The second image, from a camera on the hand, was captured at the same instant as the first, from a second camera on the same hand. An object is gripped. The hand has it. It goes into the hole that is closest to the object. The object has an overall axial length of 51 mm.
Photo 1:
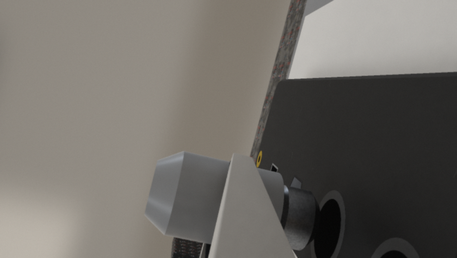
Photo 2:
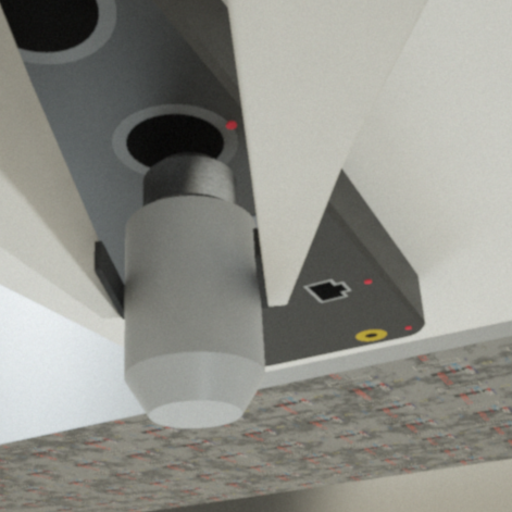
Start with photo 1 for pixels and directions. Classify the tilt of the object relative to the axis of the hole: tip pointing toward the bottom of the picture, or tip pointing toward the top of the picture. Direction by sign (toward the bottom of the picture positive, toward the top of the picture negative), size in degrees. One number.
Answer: -0.7
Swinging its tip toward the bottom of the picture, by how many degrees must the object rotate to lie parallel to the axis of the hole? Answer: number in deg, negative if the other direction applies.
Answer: 0.7
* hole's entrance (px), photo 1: [326, 230]
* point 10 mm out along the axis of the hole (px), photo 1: [295, 223]
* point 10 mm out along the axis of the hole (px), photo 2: [176, 187]
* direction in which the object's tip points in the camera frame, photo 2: [-0.05, -0.92, 0.39]
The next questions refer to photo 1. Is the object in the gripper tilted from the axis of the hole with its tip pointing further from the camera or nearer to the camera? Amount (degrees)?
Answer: 0.9° further
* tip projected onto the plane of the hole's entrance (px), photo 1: [321, 224]
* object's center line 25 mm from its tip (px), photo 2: [192, 282]
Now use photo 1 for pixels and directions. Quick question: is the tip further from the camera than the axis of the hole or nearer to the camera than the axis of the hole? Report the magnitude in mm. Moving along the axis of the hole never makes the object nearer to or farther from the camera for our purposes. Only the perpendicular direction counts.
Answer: 5.3 mm further
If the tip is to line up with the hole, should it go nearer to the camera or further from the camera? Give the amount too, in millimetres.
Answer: 5.3 mm nearer
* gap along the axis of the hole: 3.3 mm
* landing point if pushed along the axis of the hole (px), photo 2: [189, 158]
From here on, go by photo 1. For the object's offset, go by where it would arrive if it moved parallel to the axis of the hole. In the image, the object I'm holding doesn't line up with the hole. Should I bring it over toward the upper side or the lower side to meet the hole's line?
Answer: lower
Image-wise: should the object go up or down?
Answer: Down
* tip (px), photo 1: [311, 221]
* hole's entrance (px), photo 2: [175, 144]
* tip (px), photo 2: [189, 172]
